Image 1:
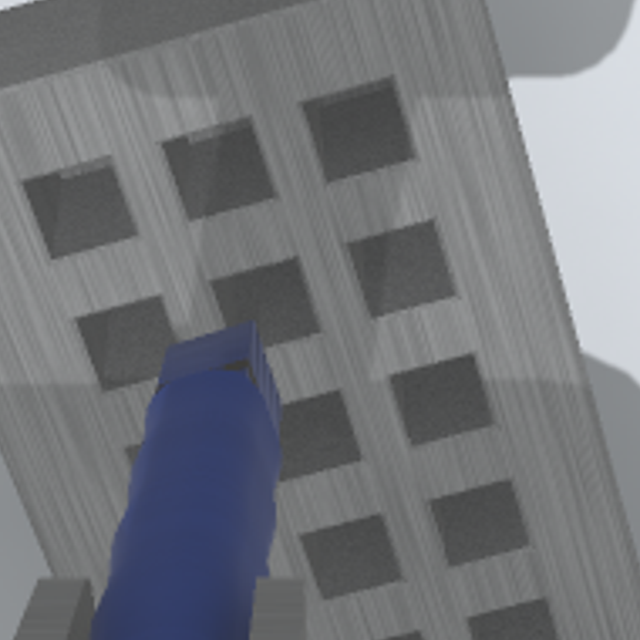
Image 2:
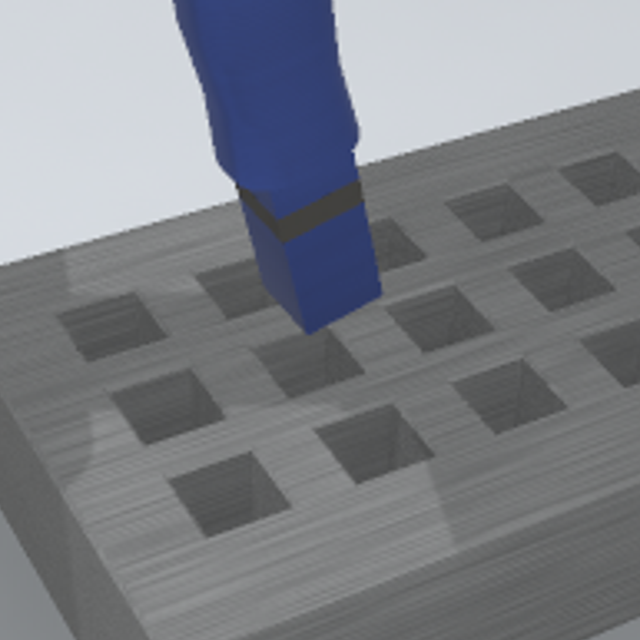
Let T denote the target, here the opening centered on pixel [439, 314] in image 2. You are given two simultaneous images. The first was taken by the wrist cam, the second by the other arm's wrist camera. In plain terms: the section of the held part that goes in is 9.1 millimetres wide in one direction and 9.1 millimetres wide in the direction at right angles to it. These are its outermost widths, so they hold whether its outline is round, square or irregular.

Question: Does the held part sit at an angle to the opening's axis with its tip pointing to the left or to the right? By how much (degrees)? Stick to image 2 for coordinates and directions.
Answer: Right, 10.7°
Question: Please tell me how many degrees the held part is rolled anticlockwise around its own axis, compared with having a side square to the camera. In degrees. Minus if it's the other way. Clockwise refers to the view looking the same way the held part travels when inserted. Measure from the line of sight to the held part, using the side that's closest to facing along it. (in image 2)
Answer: 20.9
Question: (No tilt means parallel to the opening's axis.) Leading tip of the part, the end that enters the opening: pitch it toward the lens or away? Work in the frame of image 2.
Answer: Toward the lens
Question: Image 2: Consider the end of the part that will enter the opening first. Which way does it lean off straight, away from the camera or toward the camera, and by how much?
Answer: Away from the camera, 6.5°
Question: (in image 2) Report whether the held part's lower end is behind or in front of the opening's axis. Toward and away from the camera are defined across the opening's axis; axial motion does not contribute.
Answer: In front
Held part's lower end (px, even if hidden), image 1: [225, 372]
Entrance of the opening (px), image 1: [310, 438]
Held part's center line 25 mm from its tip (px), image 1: [210, 460]
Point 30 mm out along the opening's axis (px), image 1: [322, 603]
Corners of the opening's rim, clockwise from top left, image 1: [256, 414], [339, 392], [363, 462], [281, 484]
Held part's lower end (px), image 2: [323, 293]
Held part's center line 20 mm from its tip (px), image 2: [286, 140]
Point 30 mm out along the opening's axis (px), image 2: [459, 82]
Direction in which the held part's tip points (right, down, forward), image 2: [0.13, 0.64, 0.75]
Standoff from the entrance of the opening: 12 mm
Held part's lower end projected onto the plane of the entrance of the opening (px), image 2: [321, 382]
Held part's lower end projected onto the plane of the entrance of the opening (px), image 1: [224, 314]
